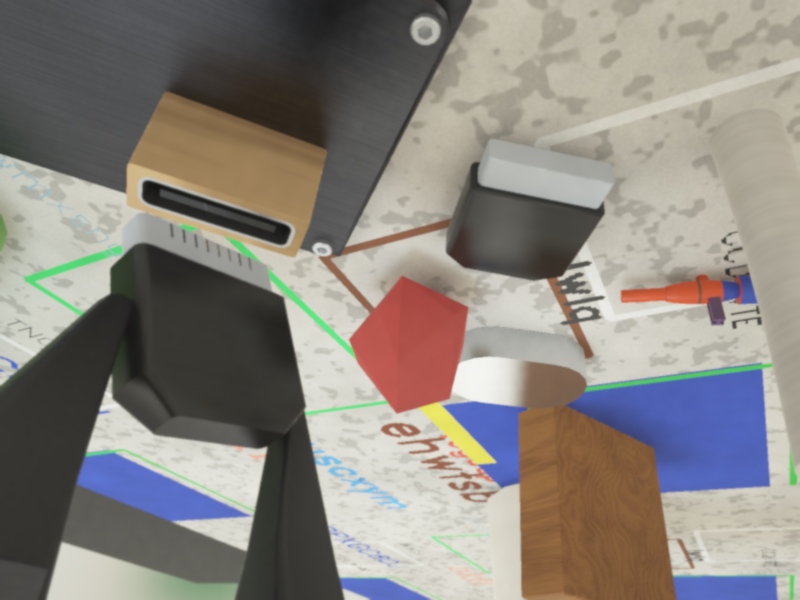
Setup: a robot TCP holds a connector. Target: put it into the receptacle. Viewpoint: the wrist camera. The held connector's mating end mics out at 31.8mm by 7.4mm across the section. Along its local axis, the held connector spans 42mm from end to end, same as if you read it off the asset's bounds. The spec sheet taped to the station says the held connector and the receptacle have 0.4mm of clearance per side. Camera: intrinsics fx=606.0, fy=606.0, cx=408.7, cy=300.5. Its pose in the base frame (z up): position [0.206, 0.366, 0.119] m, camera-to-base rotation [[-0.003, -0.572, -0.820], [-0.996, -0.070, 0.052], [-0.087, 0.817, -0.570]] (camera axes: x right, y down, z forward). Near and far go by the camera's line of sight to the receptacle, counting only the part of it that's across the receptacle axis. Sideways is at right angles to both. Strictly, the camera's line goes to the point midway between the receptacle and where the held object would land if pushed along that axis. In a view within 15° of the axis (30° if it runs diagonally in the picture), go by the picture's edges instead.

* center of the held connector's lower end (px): x=200, y=249
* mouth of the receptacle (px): x=218, y=214
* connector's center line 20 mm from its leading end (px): x=210, y=329
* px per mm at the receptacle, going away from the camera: 2.8
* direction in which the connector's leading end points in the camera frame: [-0.27, -0.81, 0.52]
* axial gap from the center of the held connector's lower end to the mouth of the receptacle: 11.6 mm
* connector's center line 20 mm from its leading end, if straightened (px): x=171, y=330
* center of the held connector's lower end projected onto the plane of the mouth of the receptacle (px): x=215, y=209
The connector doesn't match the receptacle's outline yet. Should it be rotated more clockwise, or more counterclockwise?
It should be rotated more counterclockwise.
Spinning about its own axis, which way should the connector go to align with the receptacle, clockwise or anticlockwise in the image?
It should go anticlockwise.
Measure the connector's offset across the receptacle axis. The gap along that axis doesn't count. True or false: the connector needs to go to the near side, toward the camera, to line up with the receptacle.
False
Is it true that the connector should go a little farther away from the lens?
Yes
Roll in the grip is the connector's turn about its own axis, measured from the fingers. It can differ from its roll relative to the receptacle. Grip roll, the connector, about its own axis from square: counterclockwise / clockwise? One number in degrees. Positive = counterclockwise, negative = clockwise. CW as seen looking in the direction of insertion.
+5
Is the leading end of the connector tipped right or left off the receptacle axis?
left
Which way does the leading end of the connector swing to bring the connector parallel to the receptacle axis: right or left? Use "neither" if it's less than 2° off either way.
right
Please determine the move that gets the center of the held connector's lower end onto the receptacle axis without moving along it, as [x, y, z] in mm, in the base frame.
[-1.6, -0.1, 0.0]
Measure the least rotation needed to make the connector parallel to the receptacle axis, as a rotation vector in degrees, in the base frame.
[-21, 2, 0]
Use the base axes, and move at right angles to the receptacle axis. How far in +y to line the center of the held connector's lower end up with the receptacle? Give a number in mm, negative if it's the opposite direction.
-0.1
